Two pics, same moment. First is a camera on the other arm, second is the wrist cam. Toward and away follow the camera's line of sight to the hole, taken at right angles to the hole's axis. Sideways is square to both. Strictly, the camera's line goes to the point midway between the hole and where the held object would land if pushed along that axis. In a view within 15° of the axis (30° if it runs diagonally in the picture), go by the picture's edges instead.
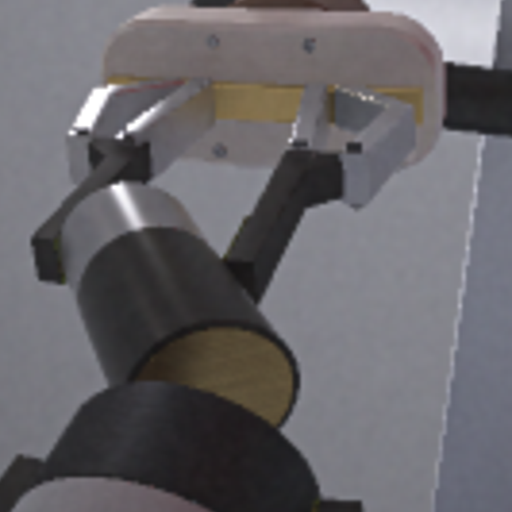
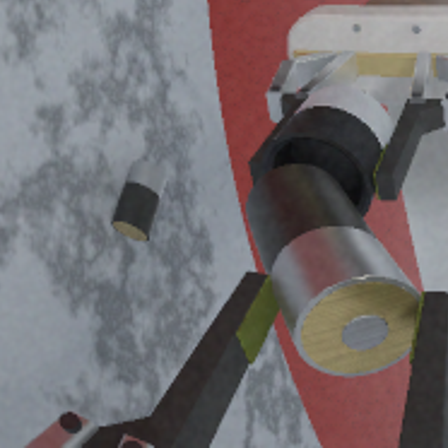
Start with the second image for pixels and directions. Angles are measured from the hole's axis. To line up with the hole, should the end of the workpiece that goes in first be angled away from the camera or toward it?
toward
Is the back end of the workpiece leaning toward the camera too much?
Yes
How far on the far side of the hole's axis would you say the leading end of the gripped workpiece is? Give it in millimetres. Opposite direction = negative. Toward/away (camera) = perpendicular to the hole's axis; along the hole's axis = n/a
-2.6
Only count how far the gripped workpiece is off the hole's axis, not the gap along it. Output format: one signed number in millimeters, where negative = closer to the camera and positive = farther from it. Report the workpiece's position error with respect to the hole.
-2.6
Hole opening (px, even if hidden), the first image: x=190, y=482
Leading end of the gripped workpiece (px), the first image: x=214, y=398
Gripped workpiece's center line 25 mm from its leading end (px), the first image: x=172, y=327
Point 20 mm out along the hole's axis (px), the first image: x=219, y=411
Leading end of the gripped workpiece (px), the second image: x=296, y=208
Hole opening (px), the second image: x=315, y=183
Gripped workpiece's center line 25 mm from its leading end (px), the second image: x=318, y=251
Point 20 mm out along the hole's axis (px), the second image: x=296, y=214
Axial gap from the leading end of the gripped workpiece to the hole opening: 20.3 mm
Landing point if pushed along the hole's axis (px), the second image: x=315, y=177
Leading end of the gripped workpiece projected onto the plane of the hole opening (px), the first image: x=183, y=469
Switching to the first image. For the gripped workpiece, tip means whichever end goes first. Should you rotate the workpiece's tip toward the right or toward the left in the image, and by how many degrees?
Toward the left, 31°
